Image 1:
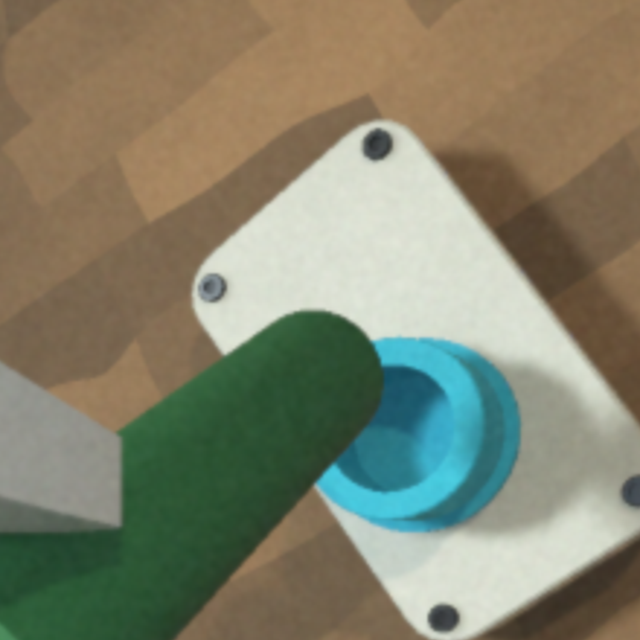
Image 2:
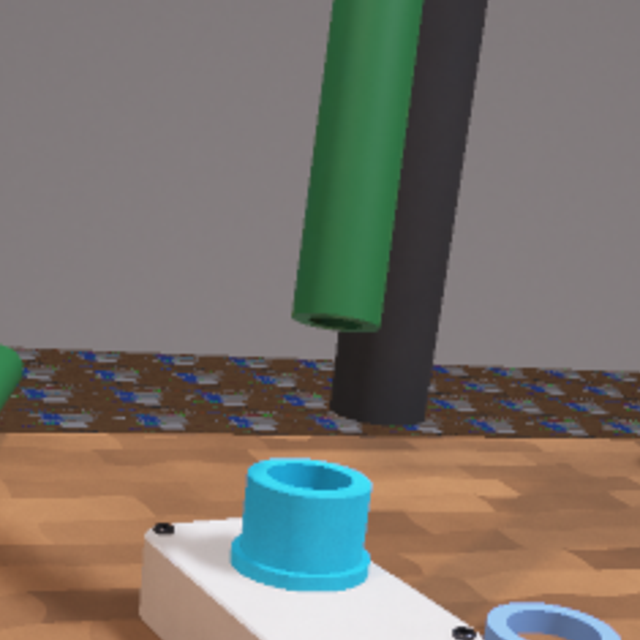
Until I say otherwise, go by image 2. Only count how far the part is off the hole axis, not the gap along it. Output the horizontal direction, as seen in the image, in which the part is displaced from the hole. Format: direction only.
right

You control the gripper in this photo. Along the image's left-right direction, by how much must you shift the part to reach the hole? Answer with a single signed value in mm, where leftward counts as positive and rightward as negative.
+1.5 mm

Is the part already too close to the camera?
Yes

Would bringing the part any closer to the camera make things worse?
Yes

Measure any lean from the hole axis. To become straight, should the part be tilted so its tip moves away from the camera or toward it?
It should be tilted so its tip moves away from the camera.

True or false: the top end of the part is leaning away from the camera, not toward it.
True

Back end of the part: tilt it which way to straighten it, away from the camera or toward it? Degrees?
Toward the camera, 19°
